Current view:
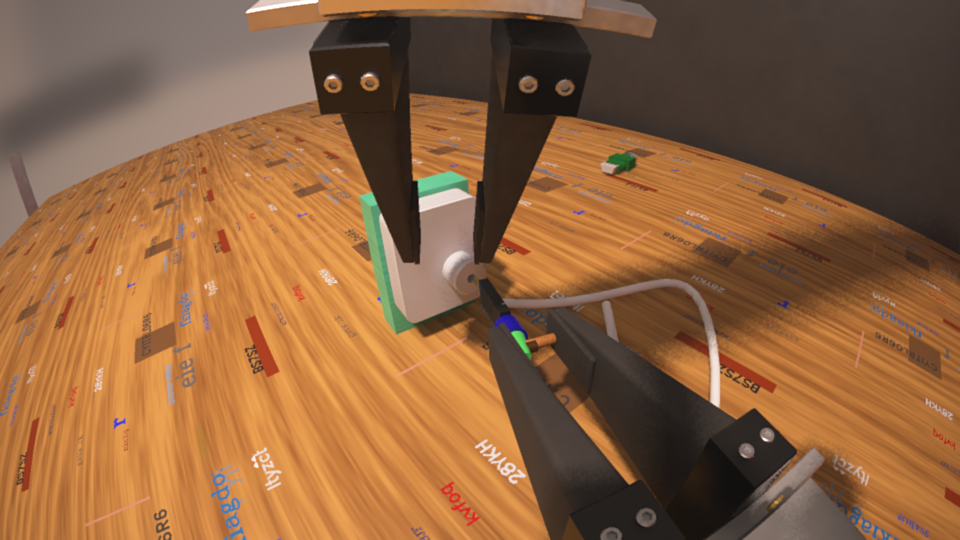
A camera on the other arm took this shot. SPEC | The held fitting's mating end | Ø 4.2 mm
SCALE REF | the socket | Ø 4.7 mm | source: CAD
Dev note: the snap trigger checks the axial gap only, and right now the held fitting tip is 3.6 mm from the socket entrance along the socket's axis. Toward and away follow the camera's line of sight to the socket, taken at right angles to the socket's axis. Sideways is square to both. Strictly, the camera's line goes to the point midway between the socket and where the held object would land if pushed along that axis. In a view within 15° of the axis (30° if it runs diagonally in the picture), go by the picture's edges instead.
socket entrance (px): x=471, y=278
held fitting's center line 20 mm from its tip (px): x=489, y=299
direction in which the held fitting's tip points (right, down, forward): [-0.27, -0.40, 0.88]
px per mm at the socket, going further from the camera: 1.6
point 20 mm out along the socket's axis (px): x=495, y=298
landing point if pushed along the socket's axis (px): x=472, y=276

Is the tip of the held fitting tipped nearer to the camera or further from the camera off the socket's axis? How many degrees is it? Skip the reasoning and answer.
further, 15.4°

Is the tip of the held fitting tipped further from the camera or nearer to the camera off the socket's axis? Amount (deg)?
further, 15.4°

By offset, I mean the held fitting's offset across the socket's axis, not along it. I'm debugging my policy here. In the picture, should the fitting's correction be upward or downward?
Downward
